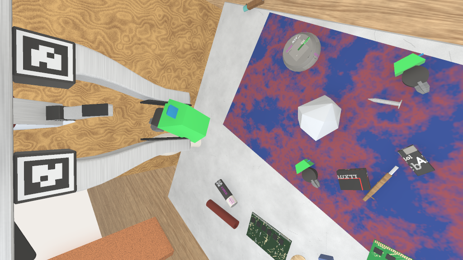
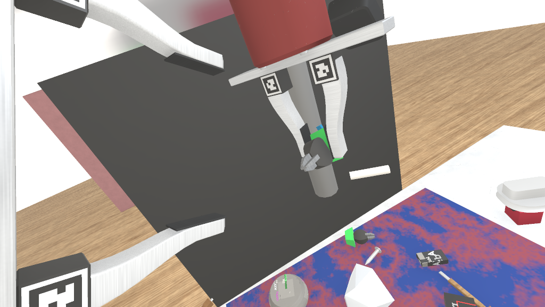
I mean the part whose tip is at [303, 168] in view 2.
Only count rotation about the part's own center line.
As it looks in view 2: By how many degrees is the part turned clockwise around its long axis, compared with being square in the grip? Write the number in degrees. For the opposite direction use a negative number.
-21
